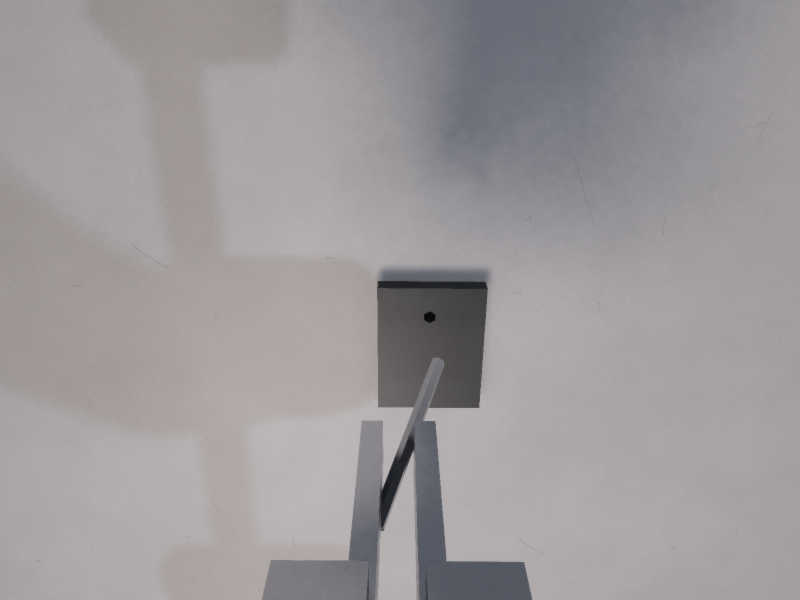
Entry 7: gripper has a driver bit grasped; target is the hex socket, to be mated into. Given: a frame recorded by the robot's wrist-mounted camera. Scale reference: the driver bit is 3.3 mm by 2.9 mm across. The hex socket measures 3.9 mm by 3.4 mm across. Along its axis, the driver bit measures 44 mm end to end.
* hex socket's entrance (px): (429, 317)
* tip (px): (438, 361)
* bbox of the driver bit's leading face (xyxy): [432, 356, 444, 365]
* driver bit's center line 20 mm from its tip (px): (413, 427)
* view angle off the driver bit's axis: 51°
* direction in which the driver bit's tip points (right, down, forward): [0.31, -0.66, 0.68]
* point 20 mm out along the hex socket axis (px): (432, 351)
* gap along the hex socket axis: 34.6 mm
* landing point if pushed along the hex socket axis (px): (432, 300)
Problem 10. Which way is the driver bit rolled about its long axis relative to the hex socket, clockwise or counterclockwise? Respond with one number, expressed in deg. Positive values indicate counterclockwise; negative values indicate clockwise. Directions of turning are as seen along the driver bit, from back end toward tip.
0
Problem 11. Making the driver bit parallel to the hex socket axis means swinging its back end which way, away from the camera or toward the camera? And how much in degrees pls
toward, 17°
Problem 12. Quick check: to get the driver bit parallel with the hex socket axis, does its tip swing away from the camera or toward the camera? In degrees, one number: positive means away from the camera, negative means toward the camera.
17
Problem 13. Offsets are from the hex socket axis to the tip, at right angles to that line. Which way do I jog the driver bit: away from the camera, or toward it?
away
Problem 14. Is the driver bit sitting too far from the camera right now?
No
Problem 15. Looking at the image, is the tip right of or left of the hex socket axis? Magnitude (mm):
right, 1.2 mm
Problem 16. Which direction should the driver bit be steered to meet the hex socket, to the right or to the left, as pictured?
It should be steered to the left.
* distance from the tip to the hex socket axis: 5.6 mm
